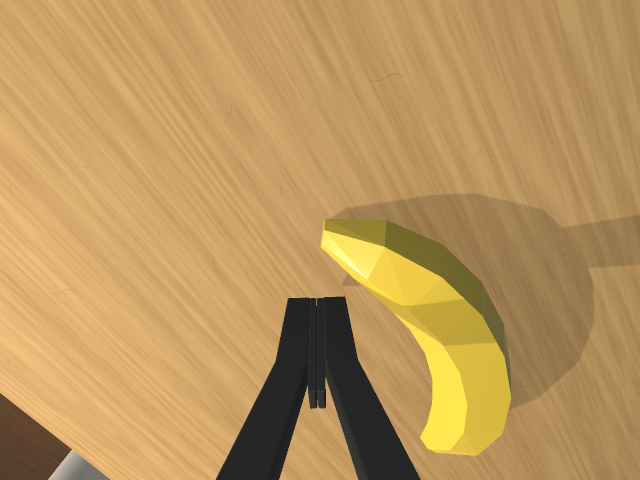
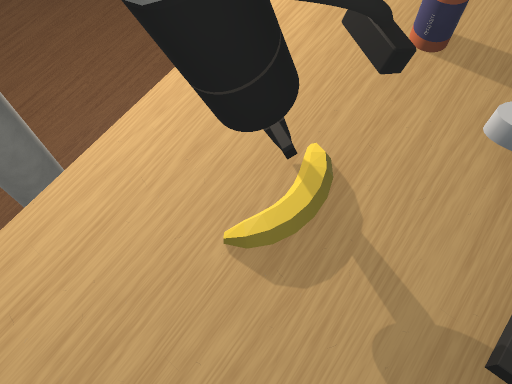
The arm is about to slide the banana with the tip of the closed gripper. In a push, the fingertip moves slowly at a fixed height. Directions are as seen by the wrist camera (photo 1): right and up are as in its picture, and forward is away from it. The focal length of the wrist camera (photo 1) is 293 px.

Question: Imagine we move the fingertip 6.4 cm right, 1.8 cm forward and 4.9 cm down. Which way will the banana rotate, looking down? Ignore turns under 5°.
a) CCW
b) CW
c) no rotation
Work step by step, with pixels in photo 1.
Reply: The push goes from [317, 307] to [458, 407].
In photo 1, it goes mostly right.
The center of mass is at [444, 344].
The push's line passes below the center of mass.
Pushing right, below the center of mass, turns it counterclockwise.
Answer: a

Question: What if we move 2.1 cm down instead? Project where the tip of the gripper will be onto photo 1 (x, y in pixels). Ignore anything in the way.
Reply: [317, 359]
